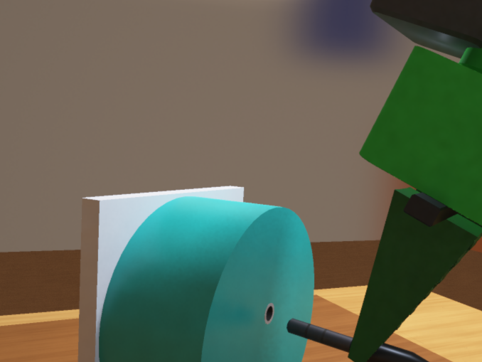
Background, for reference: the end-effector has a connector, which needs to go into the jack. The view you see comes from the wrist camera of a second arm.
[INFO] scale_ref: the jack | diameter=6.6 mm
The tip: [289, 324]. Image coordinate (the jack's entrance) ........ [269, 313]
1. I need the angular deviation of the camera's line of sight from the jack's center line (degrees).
66°
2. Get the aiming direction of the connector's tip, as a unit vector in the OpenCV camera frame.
[-0.88, -0.19, 0.44]
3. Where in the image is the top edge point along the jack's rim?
[271, 305]
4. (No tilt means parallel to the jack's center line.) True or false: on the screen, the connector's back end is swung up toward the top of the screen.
False
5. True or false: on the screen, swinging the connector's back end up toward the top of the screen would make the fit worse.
False
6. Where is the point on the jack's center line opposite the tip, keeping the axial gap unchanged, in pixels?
[289, 317]
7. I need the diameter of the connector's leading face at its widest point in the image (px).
10 px
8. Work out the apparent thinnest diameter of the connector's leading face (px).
4 px
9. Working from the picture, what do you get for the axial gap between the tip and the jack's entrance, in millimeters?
9.7 mm
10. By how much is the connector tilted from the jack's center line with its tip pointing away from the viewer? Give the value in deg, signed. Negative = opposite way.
0
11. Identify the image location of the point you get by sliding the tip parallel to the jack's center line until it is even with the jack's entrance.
[269, 320]
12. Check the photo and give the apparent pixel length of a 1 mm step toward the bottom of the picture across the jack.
2.3
